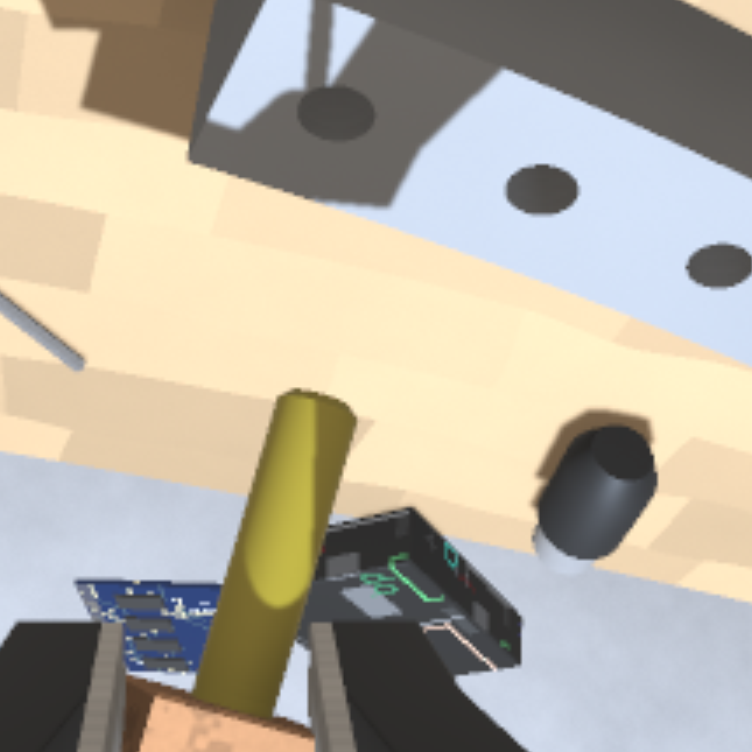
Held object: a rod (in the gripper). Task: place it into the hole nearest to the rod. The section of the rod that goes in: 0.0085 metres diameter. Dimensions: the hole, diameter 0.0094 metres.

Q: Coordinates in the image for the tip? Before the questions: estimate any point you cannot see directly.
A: [320, 399]
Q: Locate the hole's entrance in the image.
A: [336, 113]
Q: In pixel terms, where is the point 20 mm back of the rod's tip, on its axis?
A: [265, 588]
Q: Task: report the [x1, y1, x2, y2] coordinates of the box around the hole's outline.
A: [296, 85, 375, 141]
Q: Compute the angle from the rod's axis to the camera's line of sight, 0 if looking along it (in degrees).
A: 79
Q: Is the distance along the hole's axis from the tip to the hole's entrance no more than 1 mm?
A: No
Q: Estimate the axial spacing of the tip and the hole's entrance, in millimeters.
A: 42
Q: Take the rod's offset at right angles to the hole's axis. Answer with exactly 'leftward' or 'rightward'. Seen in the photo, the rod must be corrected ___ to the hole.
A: leftward
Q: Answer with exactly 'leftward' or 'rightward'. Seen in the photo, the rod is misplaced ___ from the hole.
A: rightward
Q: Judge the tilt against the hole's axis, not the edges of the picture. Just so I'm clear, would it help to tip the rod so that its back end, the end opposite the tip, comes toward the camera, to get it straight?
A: Yes
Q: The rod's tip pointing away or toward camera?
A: toward
